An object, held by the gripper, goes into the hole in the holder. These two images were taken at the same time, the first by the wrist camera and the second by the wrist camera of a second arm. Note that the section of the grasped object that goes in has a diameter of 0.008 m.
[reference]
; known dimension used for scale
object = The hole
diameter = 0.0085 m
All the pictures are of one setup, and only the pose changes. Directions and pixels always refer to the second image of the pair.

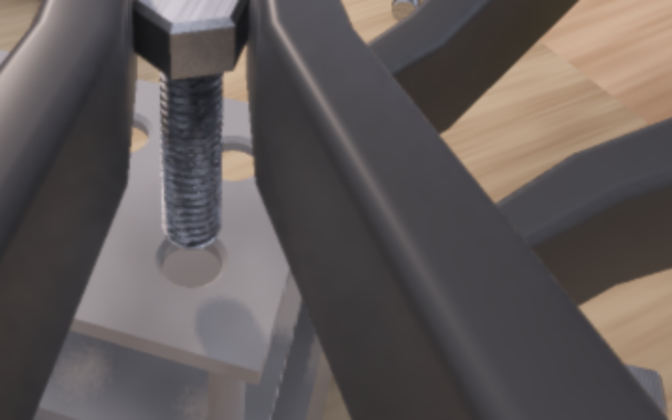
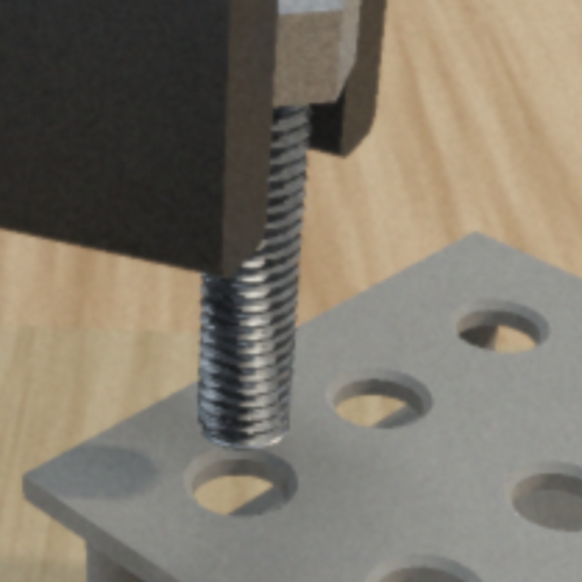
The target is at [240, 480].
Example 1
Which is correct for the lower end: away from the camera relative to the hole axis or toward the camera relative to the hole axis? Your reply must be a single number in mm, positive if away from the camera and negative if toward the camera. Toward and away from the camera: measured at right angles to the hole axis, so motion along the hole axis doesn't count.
0.0

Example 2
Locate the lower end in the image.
[243, 426]

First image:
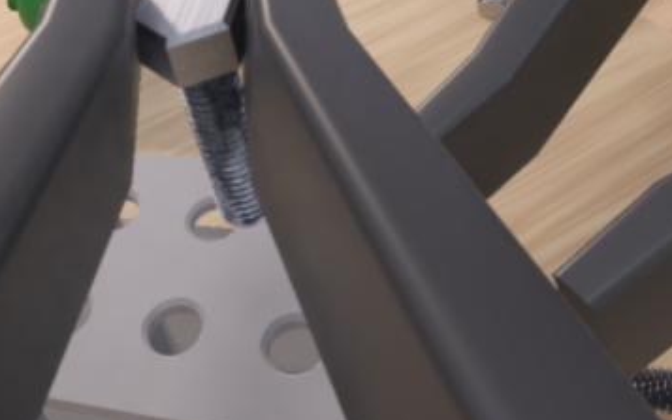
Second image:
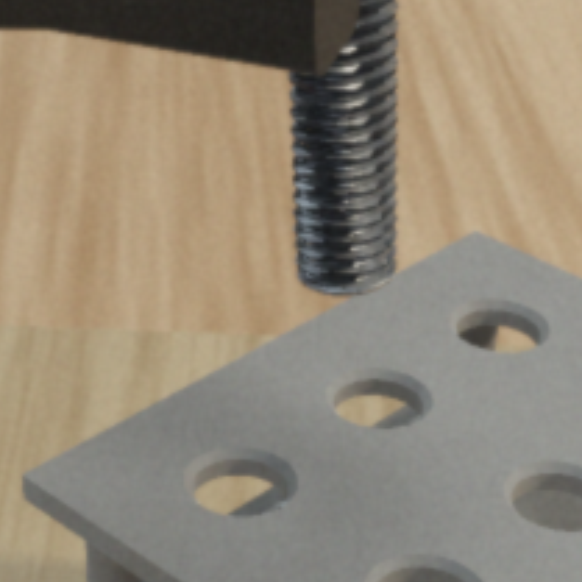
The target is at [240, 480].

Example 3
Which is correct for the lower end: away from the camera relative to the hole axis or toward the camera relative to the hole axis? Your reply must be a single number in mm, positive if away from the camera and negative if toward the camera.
-0.4

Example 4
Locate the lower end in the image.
[345, 274]
